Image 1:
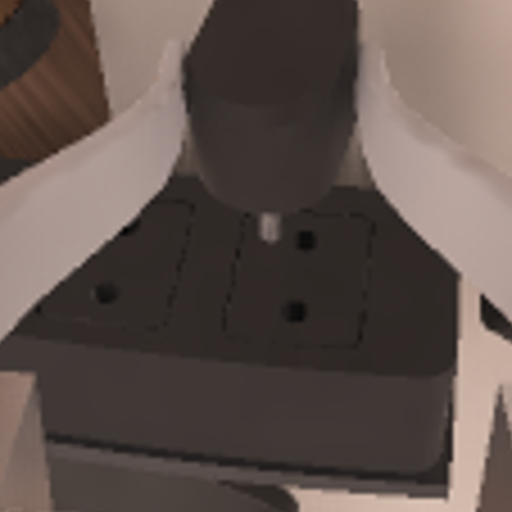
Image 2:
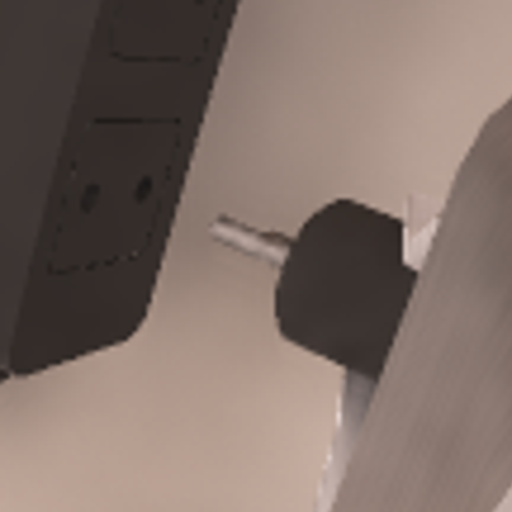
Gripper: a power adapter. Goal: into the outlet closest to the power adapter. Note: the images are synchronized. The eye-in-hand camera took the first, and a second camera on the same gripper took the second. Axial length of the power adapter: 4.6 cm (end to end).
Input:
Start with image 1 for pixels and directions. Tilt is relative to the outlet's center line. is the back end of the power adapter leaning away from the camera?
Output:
no

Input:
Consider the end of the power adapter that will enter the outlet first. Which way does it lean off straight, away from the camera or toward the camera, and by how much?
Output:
Away from the camera, 7°

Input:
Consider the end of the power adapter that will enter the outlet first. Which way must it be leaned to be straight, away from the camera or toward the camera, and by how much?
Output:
Toward the camera, 7°

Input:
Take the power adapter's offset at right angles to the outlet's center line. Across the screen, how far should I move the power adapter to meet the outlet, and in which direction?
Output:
1.9 mm to the right

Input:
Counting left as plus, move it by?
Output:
-1.9 mm

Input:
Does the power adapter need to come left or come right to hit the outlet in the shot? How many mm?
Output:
Right, 1.9 mm

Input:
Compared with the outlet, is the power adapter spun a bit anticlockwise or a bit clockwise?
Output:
clockwise

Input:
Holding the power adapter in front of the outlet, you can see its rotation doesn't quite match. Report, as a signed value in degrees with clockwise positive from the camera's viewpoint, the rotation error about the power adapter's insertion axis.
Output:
+11 degrees

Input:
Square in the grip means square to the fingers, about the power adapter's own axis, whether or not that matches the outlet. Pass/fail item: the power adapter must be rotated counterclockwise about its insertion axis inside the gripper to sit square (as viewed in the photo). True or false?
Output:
True

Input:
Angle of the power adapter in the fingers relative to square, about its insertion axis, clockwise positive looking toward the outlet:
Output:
+18°

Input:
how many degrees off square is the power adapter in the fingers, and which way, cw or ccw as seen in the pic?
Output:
18° cw
